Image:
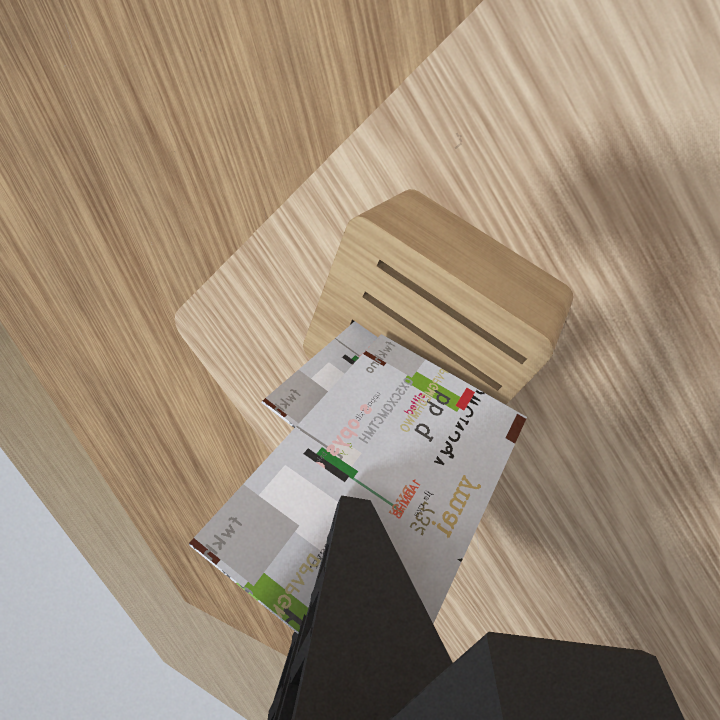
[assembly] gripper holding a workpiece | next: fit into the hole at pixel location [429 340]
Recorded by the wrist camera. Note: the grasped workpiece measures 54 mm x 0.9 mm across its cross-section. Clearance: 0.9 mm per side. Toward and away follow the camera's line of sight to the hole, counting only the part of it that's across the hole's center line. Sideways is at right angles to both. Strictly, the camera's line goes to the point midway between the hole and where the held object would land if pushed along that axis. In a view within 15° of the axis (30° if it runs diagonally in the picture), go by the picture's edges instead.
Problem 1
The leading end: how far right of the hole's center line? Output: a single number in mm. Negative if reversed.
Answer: 12.2
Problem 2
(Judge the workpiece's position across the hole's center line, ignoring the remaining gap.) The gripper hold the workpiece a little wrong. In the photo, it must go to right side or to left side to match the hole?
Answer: Left side
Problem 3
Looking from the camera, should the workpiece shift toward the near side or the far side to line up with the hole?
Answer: Near side
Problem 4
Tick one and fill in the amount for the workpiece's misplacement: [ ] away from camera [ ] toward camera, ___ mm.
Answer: Away from camera, 2.0 mm
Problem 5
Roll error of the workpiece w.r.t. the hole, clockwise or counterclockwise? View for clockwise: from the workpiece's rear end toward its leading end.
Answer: counterclockwise
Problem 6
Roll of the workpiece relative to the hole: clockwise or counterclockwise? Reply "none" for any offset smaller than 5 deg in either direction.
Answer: counterclockwise
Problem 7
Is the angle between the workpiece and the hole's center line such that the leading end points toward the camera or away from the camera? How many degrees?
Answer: toward, 8 deg
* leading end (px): (450, 374)
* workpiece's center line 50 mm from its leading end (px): (372, 490)
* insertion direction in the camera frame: [0.49, -0.49, 0.72]
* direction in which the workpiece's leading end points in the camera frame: [0.53, -0.58, 0.61]
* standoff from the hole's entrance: 5.8 mm
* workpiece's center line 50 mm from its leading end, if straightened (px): (380, 478)
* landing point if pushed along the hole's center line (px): (456, 365)
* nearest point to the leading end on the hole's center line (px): (423, 348)
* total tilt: 8 deg
